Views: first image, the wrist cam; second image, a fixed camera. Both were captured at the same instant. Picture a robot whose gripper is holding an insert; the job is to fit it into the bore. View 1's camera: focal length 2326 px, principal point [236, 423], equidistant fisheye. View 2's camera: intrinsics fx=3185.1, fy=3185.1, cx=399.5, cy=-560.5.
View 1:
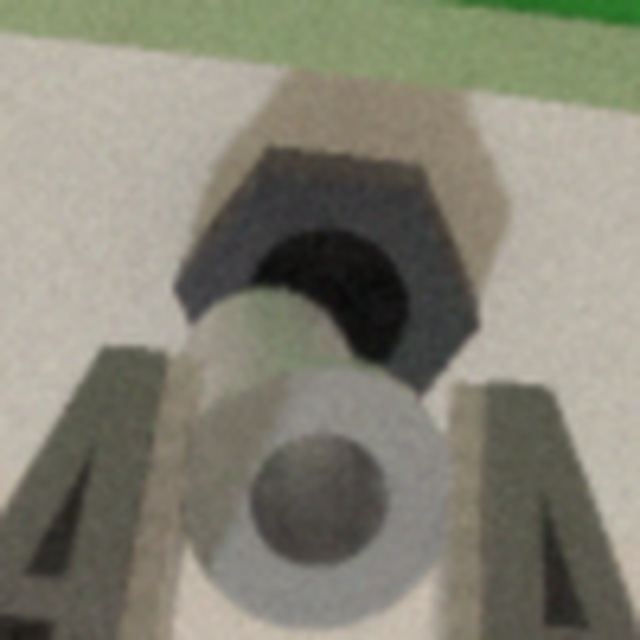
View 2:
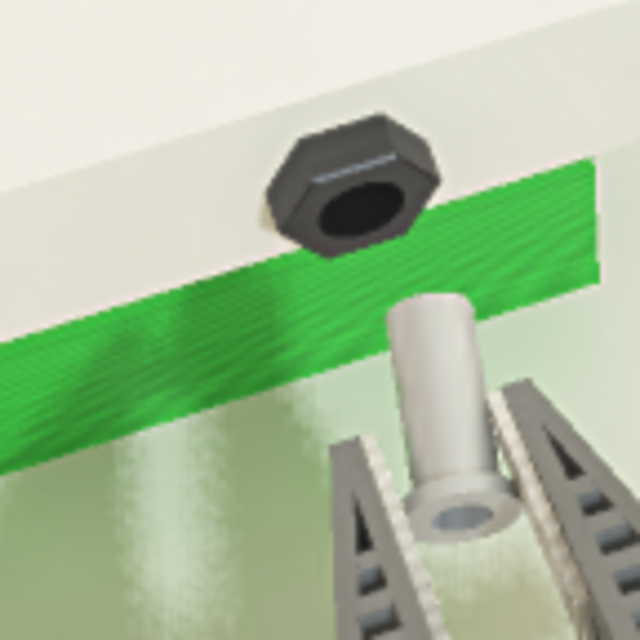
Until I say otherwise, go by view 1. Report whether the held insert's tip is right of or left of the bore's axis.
left
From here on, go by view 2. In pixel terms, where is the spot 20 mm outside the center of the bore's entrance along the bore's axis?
[416, 362]
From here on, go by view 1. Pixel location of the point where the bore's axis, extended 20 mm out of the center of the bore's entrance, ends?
[314, 415]
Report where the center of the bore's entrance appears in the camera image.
[326, 308]
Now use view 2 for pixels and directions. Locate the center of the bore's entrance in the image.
[361, 210]
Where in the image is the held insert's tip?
[428, 313]
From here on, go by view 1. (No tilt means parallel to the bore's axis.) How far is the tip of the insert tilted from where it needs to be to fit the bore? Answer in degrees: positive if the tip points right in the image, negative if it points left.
-9°
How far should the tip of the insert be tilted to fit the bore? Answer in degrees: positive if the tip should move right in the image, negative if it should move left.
+9°
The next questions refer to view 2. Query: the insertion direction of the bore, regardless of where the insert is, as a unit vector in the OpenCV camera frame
[-0.30, -0.66, 0.69]
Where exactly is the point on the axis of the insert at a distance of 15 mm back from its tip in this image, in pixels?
[450, 443]
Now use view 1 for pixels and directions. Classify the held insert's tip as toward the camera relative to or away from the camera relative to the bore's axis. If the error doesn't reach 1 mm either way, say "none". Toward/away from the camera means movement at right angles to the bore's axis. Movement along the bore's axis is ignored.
none
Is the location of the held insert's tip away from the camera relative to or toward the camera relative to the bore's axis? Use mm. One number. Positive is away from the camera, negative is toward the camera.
-0.1
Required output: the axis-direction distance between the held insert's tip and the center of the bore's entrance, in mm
14.7
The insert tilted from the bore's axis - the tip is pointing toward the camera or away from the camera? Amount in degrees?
5 deg away
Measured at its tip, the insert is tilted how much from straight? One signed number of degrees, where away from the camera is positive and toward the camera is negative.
+5°
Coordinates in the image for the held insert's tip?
[263, 373]
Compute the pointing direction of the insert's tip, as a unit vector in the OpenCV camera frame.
[-0.10, -0.28, 0.96]
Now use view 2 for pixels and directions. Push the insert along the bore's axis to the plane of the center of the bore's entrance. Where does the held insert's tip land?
[388, 202]
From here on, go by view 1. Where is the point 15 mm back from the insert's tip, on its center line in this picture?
[297, 450]
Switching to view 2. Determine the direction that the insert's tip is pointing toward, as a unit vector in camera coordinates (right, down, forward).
[-0.15, -0.74, 0.65]
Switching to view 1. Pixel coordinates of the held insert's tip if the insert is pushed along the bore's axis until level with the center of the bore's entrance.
[276, 299]
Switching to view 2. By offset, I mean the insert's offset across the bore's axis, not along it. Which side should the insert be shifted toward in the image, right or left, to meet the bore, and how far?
Left, 3.1 mm
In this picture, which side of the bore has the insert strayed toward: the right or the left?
It has strayed toward the right.
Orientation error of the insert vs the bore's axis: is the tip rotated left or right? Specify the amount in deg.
10 deg right
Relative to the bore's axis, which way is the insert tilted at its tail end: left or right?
left
